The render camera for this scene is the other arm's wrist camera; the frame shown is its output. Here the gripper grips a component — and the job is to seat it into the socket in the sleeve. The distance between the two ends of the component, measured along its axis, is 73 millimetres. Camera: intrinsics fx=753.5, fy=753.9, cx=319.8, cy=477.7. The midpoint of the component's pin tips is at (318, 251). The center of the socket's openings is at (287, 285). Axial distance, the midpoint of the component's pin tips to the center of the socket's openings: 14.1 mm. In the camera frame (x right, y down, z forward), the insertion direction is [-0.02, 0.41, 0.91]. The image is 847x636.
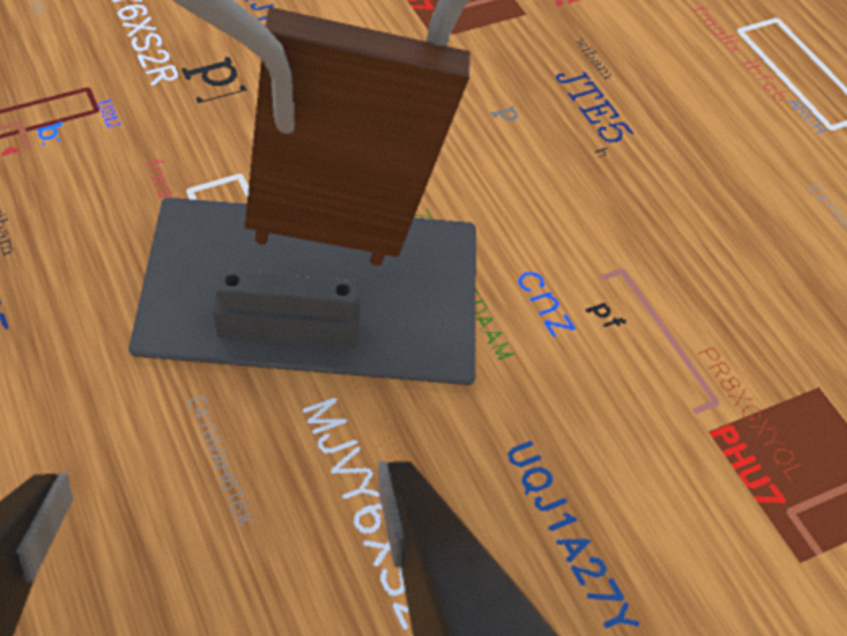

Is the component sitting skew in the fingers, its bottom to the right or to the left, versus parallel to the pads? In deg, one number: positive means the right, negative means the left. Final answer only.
-11
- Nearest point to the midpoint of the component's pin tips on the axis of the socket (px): (286, 255)
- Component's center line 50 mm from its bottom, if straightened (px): (323, 115)
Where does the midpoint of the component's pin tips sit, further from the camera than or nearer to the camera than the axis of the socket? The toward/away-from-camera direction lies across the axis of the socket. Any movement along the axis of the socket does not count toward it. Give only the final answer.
Further
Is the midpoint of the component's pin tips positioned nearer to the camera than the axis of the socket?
No
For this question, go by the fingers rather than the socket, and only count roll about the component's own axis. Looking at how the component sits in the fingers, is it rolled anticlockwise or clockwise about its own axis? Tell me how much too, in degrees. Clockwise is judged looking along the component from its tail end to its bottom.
Clockwise, 24 deg
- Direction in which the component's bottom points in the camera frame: [-0.16, 0.37, 0.92]
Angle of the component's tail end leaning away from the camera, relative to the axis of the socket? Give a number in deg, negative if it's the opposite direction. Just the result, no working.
-2
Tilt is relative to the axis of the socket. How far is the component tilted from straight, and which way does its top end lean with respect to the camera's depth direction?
2 degrees, top end toward the camera
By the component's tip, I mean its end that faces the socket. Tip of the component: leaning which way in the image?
Left
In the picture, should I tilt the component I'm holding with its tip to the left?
No
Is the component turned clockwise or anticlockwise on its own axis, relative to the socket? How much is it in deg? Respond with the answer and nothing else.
Clockwise, 1 deg
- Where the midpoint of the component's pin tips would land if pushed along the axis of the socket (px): (317, 280)
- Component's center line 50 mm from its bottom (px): (350, 122)
